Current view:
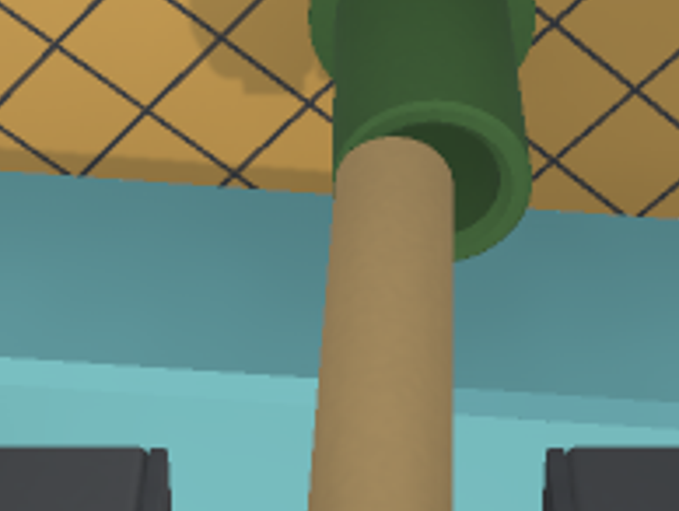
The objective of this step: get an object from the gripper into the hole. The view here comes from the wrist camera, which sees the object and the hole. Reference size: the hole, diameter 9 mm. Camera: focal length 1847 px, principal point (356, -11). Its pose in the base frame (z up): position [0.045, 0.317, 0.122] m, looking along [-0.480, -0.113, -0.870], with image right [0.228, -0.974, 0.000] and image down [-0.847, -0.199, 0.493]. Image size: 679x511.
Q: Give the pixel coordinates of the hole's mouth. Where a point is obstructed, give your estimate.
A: (432, 188)
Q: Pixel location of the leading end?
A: (393, 184)
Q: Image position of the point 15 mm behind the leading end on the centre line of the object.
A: (387, 349)
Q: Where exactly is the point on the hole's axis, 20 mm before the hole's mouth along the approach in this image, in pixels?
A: (445, 397)
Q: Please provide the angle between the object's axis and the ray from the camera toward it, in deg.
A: 38.3
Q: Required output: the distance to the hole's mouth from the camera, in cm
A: 12.2 cm
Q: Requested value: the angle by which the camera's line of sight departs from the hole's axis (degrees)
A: 35.8
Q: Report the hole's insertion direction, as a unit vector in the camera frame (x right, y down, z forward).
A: [0.00, -0.49, 0.87]
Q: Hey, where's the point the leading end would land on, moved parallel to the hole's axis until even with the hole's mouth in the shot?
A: (393, 155)
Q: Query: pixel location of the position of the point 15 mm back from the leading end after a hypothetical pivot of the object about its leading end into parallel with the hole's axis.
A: (398, 340)
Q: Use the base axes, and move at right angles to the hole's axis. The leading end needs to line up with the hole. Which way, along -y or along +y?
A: -y
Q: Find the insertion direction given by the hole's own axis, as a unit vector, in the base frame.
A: [0.00, 0.00, -1.00]
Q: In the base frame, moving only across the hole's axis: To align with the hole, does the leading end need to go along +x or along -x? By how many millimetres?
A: 2.0 mm -x
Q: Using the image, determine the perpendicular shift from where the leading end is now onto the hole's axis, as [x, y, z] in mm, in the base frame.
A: [-2.0, -3.1, 0.0]
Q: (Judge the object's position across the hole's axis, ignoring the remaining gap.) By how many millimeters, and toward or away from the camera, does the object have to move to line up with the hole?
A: 2.7 mm away from the camera.
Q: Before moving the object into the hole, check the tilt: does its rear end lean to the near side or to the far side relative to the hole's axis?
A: far side
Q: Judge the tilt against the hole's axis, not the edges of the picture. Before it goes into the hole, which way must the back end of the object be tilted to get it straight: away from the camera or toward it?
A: The back end must be tilted 2.6° toward the camera.
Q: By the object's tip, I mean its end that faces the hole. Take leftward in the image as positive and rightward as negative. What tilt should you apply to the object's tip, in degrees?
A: 2.6°
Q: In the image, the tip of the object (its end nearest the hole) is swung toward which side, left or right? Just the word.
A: right
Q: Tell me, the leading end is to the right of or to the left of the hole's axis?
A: left
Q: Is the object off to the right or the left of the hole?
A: It's off to the left.
